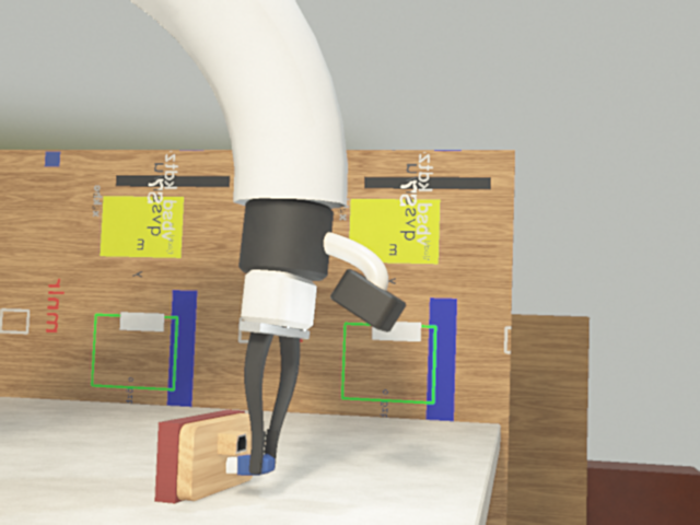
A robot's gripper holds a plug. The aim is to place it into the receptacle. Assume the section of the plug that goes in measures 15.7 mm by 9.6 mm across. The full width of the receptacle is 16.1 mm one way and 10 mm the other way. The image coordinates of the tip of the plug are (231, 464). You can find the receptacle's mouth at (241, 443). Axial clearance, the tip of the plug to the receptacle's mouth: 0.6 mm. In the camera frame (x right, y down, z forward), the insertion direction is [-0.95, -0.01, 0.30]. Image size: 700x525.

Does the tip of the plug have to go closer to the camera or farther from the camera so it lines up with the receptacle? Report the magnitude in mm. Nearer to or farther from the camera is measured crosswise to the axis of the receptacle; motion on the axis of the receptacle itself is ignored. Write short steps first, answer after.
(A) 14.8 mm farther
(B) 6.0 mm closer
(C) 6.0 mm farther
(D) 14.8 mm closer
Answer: Leading end at (231, 464), receptacle at (241, 443)
Gap along the axis ≈ 0.6 mm
Pushed straight in, it lands at (230, 464)
Its miss has a component of 8.9 px closer to the camera
Scale that way ≈ 0.6 px/mm
Offset = 8.9 / 0.6 = 14.8 mm
=> A
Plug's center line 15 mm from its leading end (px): (252, 464)
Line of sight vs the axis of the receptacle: 67 degrees
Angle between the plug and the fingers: 83 degrees
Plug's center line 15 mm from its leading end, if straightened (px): (252, 466)
